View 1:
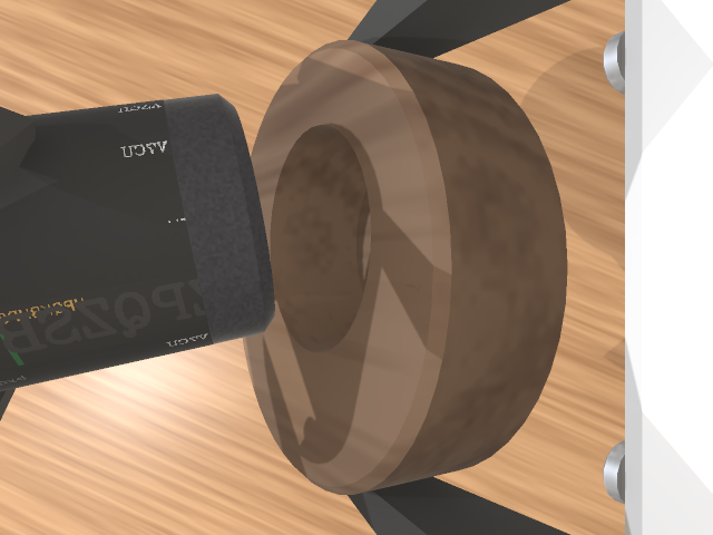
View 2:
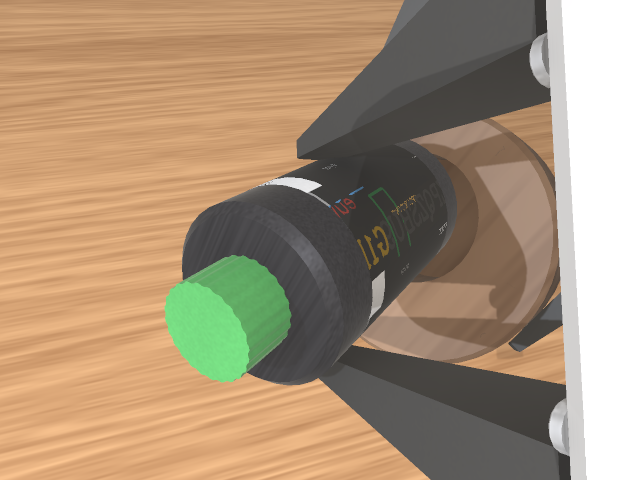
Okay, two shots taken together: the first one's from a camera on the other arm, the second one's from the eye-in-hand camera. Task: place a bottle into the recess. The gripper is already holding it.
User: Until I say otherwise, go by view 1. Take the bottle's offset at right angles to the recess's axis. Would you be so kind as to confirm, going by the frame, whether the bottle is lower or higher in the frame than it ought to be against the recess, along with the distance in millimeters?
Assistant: Higher, 3.9 mm
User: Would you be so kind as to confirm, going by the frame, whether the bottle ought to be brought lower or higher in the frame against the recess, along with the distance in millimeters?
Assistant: Lower, 3.9 mm
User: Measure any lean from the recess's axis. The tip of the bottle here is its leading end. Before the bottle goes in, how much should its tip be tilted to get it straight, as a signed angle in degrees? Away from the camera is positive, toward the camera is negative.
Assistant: +15°
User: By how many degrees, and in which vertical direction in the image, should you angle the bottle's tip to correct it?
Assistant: 12° down
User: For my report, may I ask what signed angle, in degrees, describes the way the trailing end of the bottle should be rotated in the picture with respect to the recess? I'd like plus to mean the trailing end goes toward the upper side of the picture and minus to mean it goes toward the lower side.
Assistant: +12°
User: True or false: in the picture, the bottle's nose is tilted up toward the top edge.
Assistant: True
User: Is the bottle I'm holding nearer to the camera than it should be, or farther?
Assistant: It's nearer than it should be.
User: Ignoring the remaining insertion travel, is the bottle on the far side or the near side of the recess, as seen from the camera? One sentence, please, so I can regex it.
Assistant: It is on the near side.
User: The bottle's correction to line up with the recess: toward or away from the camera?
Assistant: Away
